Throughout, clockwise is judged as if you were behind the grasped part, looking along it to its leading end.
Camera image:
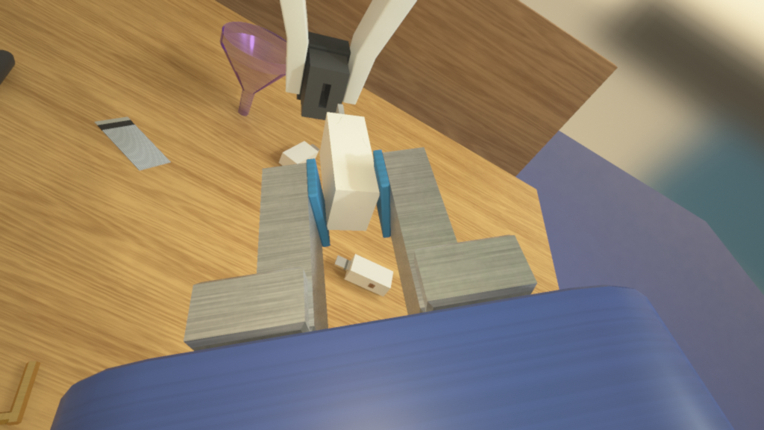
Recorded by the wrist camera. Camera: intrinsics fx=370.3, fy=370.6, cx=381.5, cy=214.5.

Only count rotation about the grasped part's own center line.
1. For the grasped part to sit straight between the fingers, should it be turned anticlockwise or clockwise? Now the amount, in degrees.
Anticlockwise, 17°
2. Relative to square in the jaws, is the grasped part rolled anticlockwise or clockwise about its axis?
Clockwise
